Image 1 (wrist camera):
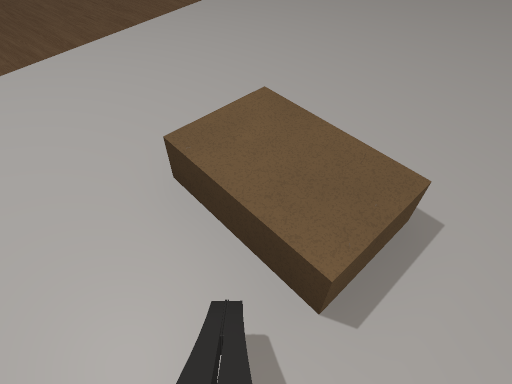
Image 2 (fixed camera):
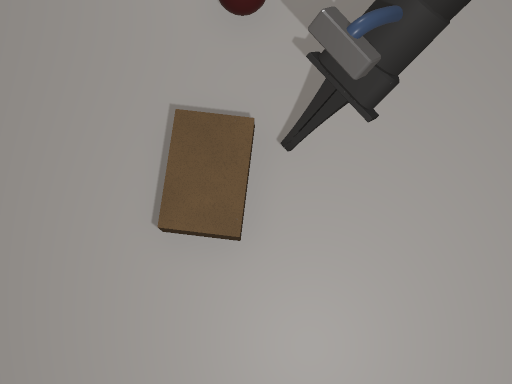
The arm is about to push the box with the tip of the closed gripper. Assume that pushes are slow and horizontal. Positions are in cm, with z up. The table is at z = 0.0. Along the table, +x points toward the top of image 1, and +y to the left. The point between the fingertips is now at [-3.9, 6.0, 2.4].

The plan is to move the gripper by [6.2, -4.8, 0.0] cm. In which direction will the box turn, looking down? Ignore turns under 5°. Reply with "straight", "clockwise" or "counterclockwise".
counterclockwise
